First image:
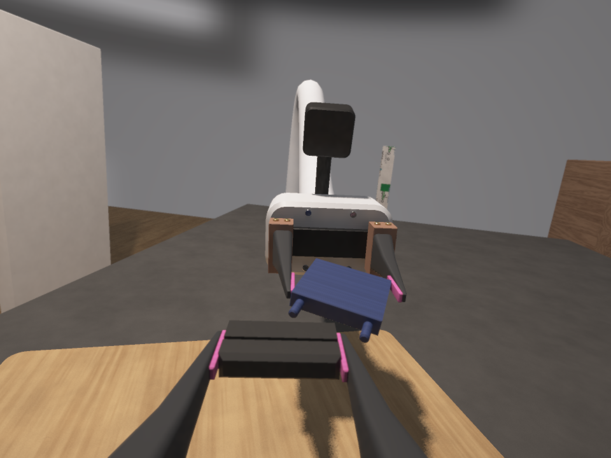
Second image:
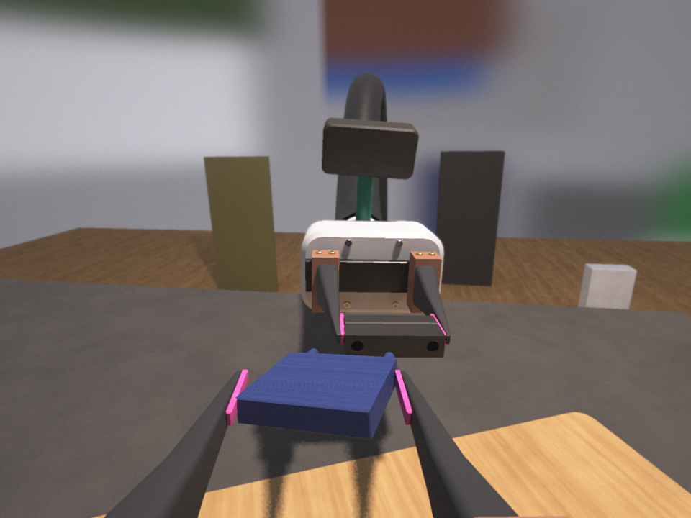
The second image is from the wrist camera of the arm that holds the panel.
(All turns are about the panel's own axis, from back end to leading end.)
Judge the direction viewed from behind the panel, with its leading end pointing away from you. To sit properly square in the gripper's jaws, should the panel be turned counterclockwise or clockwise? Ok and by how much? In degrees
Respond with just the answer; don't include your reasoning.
6° clockwise
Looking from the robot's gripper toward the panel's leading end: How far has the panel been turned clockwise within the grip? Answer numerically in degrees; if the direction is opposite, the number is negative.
-6
